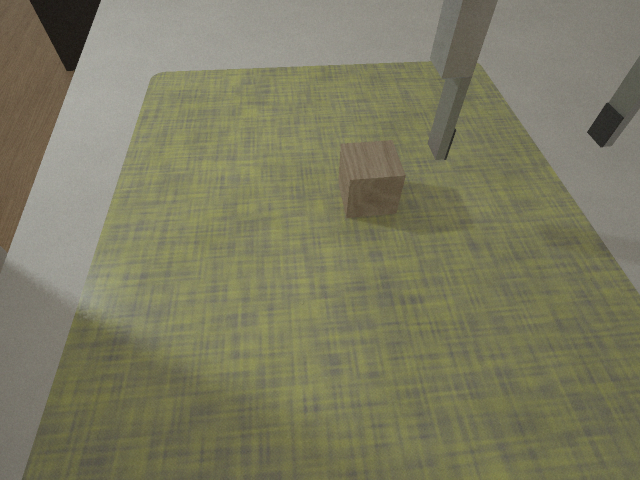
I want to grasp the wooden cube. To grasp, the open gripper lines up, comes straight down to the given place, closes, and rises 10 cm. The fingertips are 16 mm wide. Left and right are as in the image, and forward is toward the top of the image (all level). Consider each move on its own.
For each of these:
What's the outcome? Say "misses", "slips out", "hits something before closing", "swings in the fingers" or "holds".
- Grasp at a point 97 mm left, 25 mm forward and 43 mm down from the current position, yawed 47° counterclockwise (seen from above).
slips out
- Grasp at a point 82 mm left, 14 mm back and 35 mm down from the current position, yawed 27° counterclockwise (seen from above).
slips out
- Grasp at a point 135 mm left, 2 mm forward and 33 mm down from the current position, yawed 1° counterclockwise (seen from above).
hits something before closing
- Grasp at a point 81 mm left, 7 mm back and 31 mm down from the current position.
holds
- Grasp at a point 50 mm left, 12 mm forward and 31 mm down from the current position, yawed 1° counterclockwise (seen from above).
hits something before closing
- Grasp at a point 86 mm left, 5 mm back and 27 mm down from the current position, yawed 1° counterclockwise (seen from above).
holds
